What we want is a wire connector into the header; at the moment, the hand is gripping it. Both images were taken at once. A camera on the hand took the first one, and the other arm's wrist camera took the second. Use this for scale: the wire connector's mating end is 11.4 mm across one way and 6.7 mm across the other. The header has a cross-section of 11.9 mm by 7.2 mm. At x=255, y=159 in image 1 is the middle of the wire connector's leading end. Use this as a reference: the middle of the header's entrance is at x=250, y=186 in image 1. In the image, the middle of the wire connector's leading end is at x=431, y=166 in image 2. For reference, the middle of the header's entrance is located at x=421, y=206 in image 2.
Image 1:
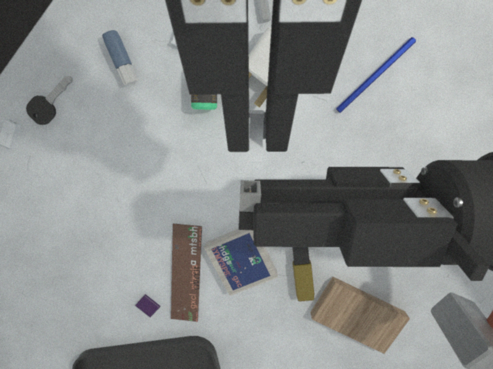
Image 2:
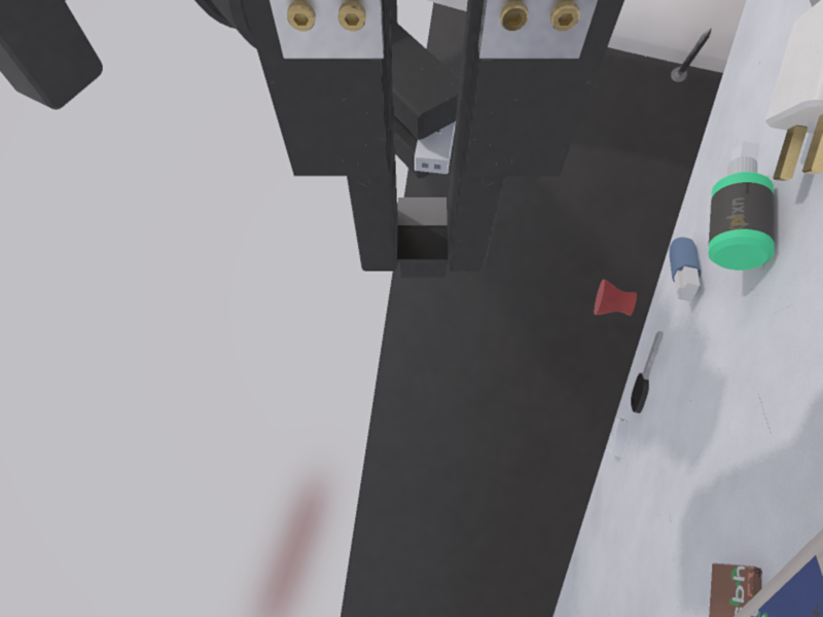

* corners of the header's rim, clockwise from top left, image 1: x=243, y=181, x=256, y=181, x=257, y=192, x=243, y=192
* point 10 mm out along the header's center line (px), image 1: x=251, y=170
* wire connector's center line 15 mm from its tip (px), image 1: x=256, y=130
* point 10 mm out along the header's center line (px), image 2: x=421, y=181
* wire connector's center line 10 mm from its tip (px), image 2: x=435, y=143
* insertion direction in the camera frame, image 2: [0.00, 0.92, -0.40]
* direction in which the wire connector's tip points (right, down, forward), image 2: [-0.15, 0.89, -0.43]
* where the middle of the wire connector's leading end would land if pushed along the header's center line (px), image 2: x=431, y=203
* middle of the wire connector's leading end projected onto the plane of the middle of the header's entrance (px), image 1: x=253, y=184

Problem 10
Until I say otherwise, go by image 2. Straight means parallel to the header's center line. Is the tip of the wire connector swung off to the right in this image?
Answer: No.

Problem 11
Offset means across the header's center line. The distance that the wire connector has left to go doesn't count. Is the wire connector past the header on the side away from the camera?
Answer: No

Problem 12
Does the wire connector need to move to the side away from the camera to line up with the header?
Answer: Yes

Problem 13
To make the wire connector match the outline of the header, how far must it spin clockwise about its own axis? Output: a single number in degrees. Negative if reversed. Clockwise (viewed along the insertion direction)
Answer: -1

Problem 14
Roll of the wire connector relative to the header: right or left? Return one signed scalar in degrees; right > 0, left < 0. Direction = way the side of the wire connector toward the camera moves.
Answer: -1
